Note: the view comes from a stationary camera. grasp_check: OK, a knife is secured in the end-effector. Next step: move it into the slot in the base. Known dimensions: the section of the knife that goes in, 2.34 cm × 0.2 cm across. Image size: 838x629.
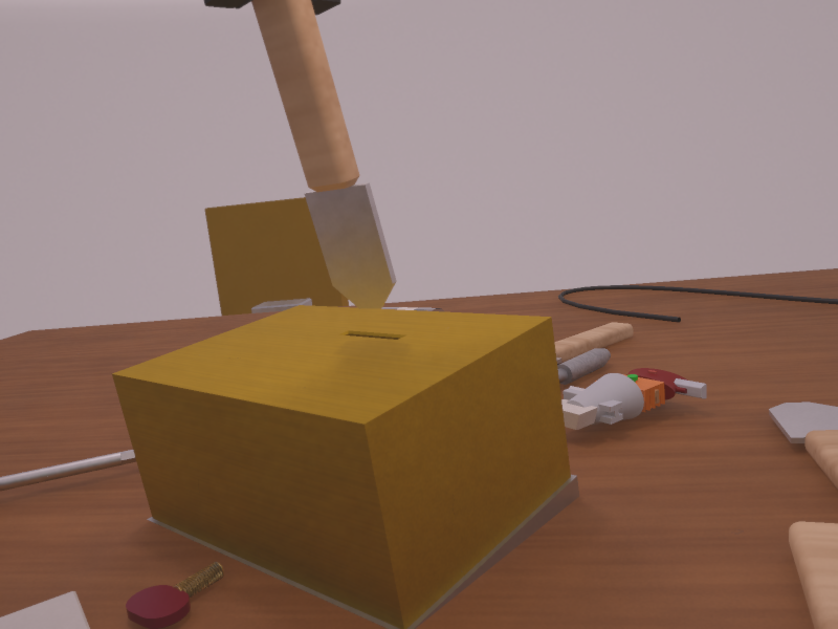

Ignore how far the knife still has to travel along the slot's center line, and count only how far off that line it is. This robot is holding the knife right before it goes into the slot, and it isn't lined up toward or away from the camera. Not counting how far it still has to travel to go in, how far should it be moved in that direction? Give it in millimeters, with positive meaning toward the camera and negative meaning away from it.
-5.4 mm
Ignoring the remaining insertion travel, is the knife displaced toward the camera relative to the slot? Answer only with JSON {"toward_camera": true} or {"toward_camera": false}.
{"toward_camera": true}
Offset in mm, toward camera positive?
5.4 mm
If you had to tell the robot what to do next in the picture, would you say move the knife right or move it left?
I'd say move it left.
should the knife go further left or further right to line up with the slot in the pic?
further left
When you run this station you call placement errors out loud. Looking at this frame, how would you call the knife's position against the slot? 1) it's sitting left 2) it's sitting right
2
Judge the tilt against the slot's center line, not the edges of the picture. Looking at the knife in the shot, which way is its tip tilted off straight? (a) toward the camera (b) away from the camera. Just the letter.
b
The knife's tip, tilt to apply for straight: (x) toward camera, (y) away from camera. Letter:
x
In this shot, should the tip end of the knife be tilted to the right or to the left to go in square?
It should be tilted to the left.
